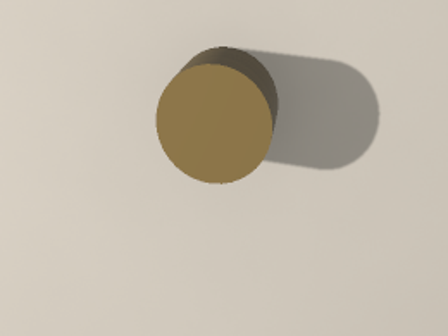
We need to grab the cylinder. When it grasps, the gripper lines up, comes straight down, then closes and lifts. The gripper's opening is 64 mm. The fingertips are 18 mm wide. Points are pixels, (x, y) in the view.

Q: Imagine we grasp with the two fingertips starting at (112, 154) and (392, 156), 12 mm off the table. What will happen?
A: It's held firmly, and lifts cleanly.
